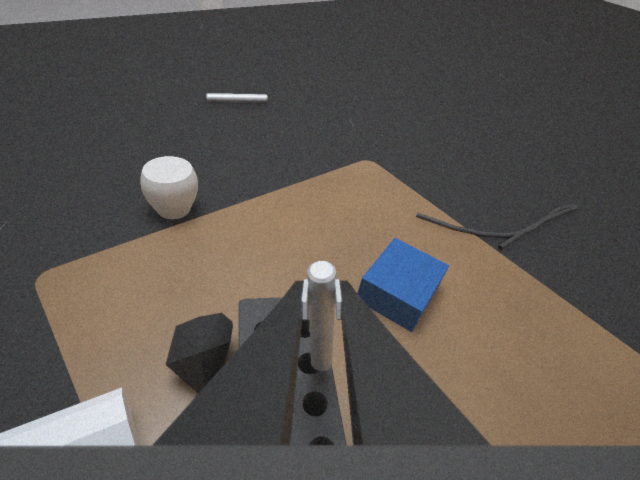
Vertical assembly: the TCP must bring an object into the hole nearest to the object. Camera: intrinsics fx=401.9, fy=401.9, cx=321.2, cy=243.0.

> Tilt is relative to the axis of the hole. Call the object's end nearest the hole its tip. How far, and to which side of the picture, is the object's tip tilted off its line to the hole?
7° to the right

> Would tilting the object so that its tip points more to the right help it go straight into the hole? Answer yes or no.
no

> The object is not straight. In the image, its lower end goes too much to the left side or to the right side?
right

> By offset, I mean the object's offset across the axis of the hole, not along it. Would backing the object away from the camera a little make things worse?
No

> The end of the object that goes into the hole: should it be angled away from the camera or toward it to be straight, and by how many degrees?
Toward the camera, 4°

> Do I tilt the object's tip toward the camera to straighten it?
Yes.

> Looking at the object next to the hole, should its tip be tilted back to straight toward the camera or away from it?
Its tip should be tilted back toward the camera.

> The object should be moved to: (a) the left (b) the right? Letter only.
a
